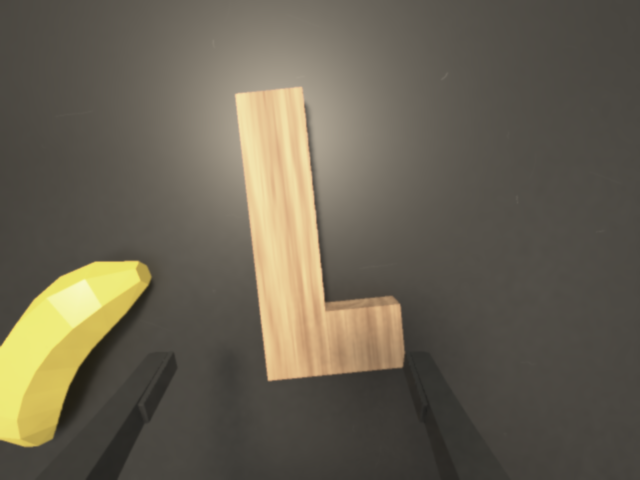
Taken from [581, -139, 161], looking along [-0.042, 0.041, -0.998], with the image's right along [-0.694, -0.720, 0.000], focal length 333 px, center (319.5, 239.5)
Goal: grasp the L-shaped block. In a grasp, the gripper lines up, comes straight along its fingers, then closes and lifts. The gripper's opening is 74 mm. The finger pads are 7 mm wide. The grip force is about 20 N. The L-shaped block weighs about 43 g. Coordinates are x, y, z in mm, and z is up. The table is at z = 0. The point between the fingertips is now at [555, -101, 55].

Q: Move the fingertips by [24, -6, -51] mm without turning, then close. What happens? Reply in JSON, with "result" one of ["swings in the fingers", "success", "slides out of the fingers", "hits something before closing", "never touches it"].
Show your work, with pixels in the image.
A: Open fingertips: [196, 270] and [351, 269]
Their height above the table: 4 mm
Way in: clear.
The fingers overlap it by 14 mm from their tips.
Width at the pads: 28 mm
Once gripped, the pads press on it head-on.
Weight: about 43 g
Center of mass: [302, 257]
The pads can hold that.
Answer: {"result": "success"}

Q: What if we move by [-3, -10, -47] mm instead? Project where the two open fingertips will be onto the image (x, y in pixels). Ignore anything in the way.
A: [240, 307] and [398, 306]

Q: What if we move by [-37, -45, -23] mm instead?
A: [348, 323] and [535, 323]

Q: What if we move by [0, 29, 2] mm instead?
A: [111, 421] and [339, 421]

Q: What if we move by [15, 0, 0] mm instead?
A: [142, 326] and [371, 325]
